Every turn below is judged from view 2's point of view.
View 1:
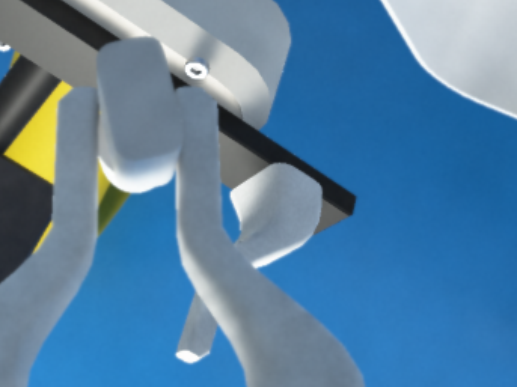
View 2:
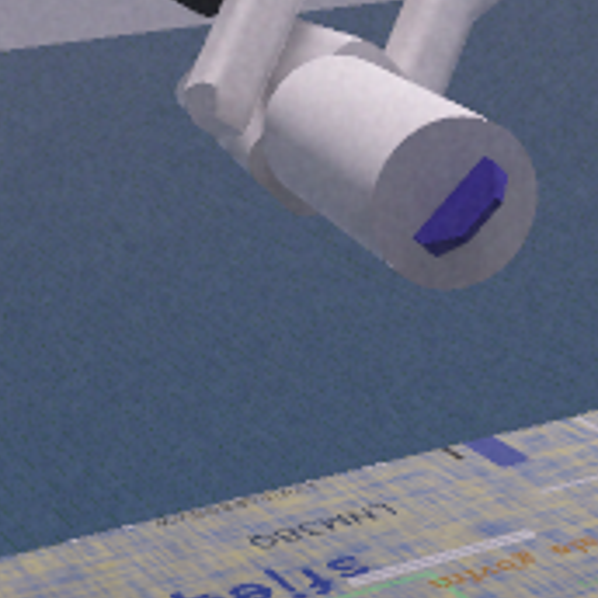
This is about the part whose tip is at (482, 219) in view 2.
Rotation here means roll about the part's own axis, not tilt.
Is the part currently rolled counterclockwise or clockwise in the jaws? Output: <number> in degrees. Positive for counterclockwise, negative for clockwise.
-13
